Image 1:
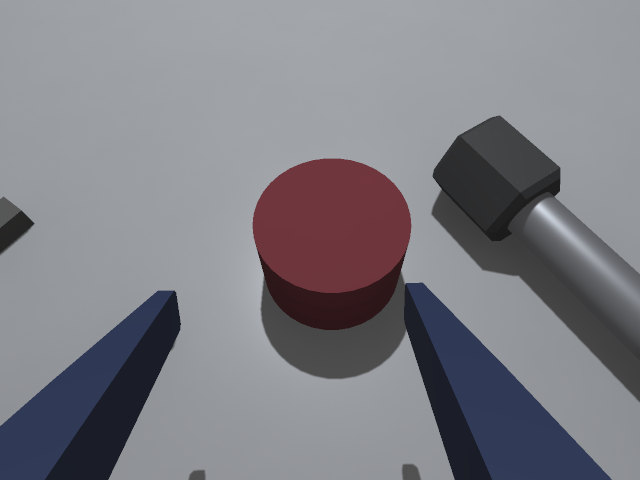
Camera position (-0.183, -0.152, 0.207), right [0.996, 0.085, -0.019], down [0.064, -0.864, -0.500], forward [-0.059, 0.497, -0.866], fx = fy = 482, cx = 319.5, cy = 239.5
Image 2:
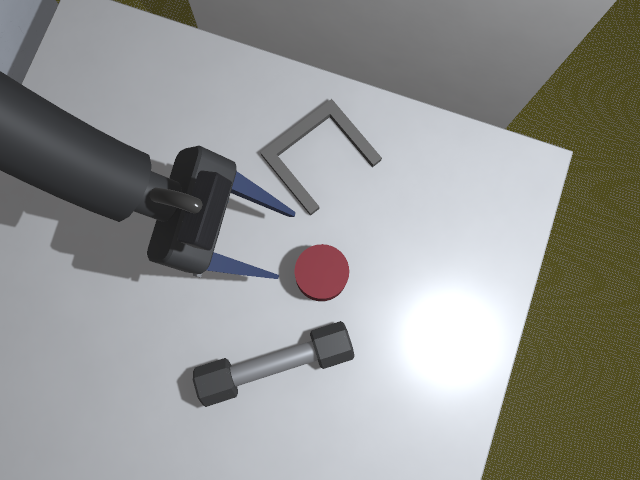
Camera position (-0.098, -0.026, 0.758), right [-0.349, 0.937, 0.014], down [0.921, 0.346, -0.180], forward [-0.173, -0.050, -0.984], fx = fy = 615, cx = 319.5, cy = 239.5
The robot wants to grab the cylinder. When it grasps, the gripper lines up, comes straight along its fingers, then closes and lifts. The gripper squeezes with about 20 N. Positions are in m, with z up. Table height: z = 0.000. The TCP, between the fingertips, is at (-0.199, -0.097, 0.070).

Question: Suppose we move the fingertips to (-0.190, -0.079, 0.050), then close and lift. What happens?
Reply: The fingers miss it, and close on air.

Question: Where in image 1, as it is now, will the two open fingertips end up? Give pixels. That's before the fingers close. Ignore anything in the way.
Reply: (230, 283) and (422, 278)

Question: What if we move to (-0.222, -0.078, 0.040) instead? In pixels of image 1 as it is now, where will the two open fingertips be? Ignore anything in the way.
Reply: (153, 285) and (333, 280)

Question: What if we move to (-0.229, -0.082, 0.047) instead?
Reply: (127, 287) and (315, 281)
